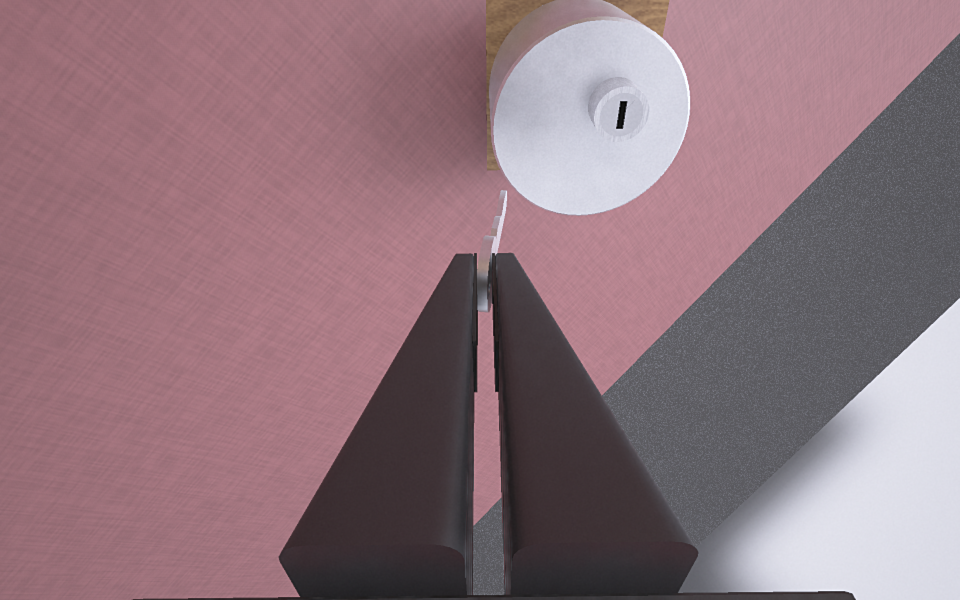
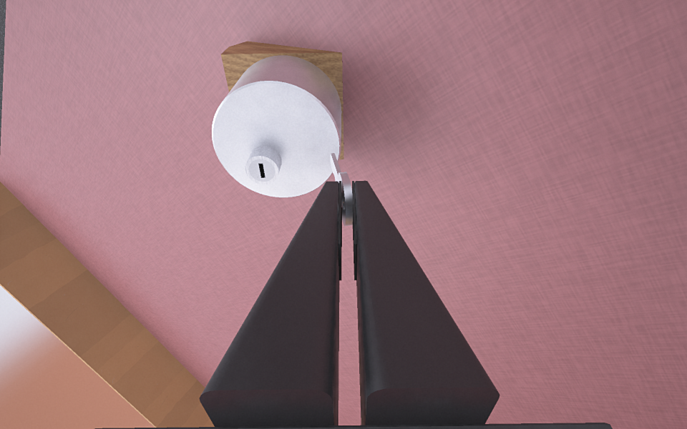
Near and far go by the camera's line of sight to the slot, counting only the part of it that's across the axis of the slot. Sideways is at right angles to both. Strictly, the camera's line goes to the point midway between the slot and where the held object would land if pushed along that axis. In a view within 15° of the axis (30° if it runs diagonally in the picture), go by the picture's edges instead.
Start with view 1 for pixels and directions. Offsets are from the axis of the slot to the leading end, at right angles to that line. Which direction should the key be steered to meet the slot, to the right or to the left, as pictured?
It should be steered to the right.

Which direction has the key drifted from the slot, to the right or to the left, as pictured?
It has drifted to the left.

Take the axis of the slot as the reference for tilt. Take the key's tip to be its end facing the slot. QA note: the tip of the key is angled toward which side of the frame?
Right

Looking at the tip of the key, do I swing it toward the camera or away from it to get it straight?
Away

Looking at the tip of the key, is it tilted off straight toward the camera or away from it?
Toward

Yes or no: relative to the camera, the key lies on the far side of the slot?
Yes
